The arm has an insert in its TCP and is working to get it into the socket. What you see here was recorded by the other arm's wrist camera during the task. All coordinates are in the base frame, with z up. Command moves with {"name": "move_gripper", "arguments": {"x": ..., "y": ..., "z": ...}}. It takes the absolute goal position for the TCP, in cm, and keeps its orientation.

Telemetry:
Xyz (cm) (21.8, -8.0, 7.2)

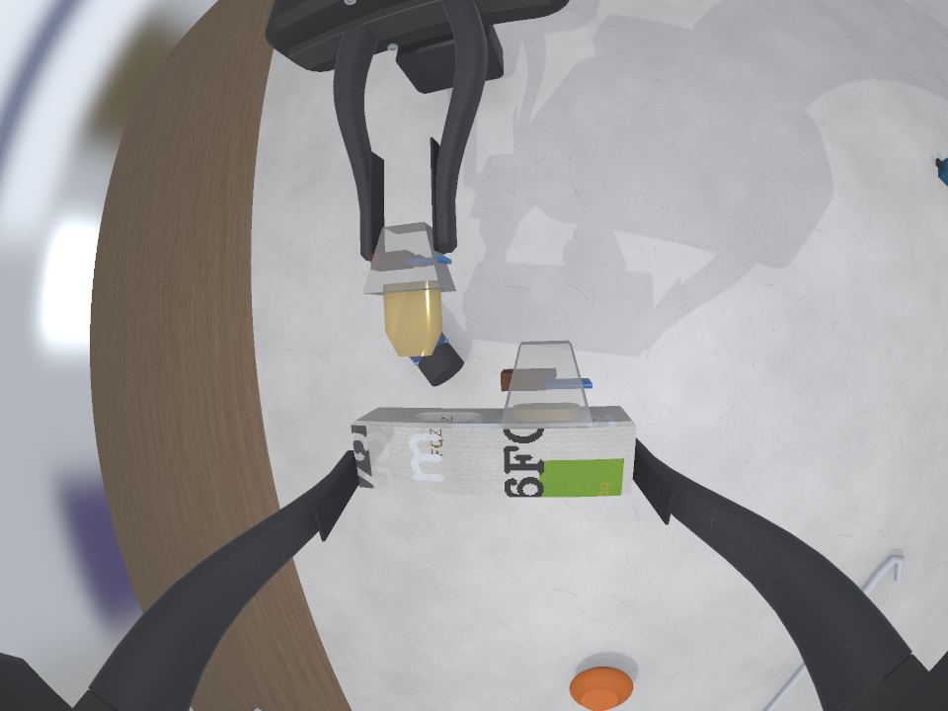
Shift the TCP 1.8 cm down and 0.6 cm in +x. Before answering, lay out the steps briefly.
Now at (21.8, -8.0, 7.2)
Move by (0.6, 0.0, -1.8)
x: 21.8 + 0.6 = 22.4
y: -8.0 + 0.0 = -8.0
z: 7.2 - 1.8 = 5.4
Answer: {"name": "move_gripper", "arguments": {"x": 22.4, "y": -8.0, "z": 5.4}}
